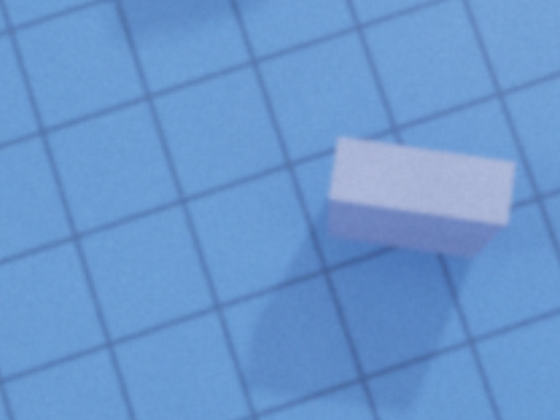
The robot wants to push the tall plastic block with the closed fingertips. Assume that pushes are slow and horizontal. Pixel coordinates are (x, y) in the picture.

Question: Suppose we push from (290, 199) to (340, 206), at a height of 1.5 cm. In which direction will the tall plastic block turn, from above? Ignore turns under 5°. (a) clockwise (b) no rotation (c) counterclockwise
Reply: b
